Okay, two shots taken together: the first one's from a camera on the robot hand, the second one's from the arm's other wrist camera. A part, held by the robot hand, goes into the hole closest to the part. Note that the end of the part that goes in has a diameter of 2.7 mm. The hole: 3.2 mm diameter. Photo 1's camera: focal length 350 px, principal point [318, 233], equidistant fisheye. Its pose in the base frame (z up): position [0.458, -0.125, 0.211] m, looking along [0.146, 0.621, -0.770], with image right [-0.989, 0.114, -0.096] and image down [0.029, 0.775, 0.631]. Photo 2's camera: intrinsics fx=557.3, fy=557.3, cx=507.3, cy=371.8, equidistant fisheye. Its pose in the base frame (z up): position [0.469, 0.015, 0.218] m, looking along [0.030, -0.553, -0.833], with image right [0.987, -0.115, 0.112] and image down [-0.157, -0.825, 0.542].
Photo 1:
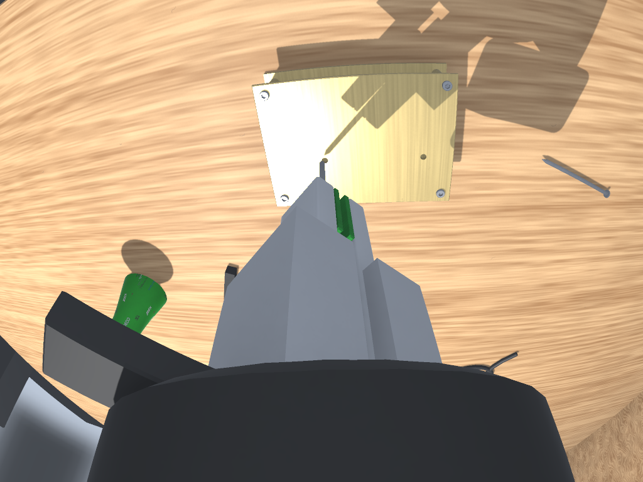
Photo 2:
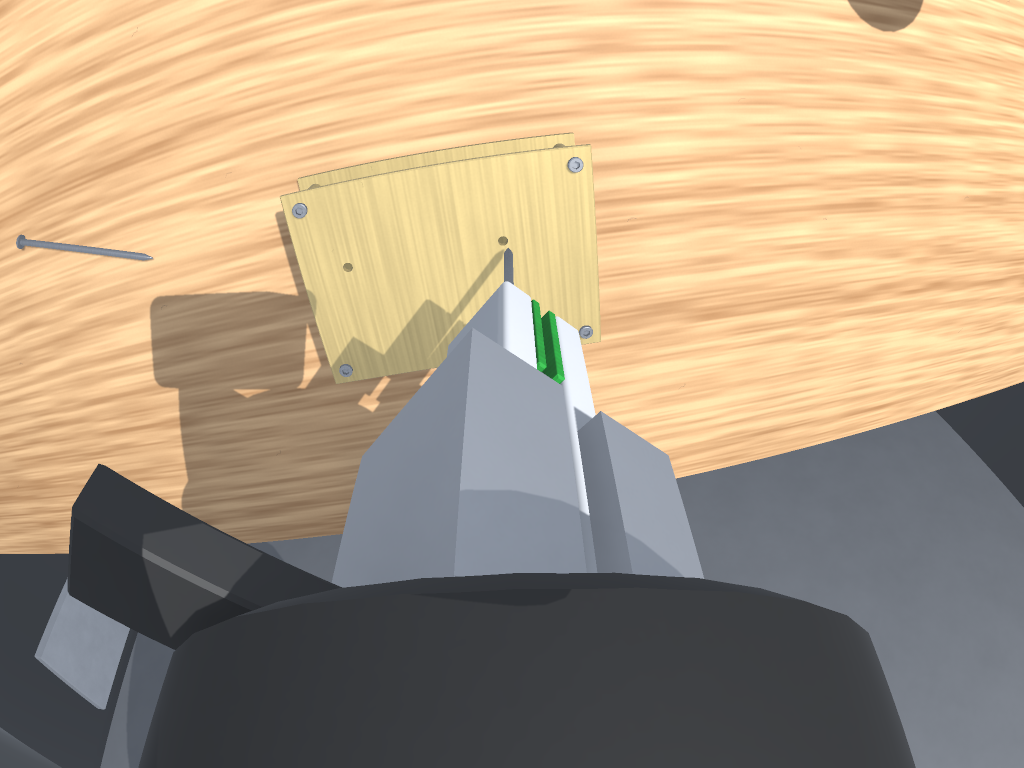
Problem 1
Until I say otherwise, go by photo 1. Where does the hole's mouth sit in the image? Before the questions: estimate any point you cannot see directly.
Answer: [324, 160]
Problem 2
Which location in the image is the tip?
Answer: [321, 160]
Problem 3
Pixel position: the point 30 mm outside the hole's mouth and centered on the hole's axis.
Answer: [319, 192]
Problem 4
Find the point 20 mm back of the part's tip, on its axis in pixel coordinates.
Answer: [322, 177]
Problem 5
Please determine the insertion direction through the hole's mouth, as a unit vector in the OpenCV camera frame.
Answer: [0.10, -0.63, 0.77]
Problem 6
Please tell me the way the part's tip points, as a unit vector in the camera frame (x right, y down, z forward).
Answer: [-0.01, -0.56, 0.83]
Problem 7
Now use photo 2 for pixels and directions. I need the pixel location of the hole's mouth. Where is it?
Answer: [503, 240]
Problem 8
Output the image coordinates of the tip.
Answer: [508, 248]
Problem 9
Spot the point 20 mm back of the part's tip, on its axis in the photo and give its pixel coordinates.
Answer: [508, 279]
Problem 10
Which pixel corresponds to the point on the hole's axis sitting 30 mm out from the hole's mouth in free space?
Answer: [514, 278]
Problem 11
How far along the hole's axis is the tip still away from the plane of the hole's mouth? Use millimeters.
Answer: 3.0 mm
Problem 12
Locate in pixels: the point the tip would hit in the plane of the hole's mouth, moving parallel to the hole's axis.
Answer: [507, 244]
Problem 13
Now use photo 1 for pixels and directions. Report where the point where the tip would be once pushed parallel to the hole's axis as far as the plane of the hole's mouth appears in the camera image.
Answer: [322, 158]
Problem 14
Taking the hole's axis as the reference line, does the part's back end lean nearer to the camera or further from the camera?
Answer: nearer
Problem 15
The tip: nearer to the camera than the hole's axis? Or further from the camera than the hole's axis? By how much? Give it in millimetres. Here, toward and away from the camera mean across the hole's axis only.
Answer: nearer, 1.1 mm
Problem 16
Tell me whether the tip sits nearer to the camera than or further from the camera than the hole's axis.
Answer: nearer
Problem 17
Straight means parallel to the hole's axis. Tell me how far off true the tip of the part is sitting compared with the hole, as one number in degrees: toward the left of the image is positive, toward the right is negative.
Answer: 5°
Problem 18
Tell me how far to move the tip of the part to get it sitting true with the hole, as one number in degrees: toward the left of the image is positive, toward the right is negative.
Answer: -5°
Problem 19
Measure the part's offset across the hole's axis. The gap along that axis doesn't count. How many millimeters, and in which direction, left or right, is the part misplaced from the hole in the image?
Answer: 1.5 mm, left
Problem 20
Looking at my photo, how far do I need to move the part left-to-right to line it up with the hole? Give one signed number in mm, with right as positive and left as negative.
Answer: +1.5 mm
